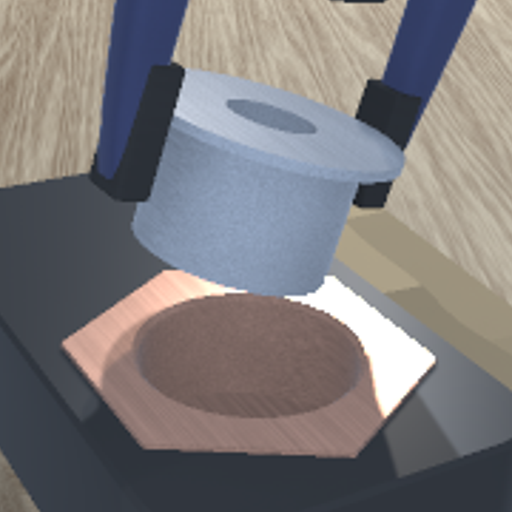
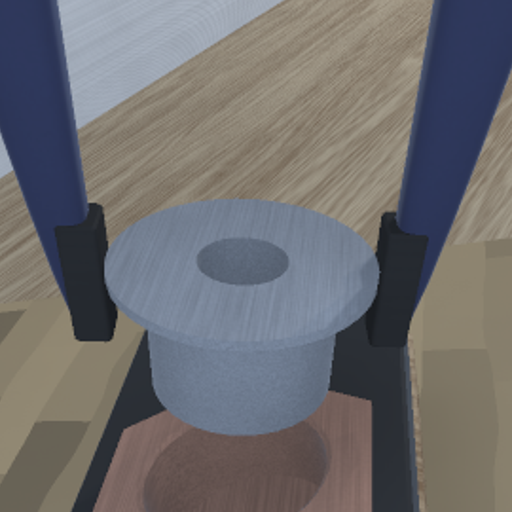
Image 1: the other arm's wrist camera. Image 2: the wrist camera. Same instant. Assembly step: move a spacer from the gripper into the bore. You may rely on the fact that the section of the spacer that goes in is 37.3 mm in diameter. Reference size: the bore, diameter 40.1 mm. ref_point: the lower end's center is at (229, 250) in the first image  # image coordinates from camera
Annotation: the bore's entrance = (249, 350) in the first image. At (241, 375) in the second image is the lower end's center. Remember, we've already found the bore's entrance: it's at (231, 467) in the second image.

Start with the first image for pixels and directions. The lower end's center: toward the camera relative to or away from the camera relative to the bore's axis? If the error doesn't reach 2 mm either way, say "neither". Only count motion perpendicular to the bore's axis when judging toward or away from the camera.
away
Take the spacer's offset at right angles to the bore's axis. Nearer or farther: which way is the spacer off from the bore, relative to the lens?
Farther
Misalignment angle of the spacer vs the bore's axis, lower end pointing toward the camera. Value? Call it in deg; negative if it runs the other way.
7
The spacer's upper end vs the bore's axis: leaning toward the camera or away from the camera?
away
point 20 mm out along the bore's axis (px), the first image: (254, 251)
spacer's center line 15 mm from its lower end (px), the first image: (252, 176)
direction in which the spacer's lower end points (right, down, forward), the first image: [-0.28, 0.91, 0.32]
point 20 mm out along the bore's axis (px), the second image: (204, 392)
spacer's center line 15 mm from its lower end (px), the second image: (242, 314)
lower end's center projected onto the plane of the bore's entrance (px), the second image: (255, 420)
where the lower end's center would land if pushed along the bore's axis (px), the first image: (226, 309)
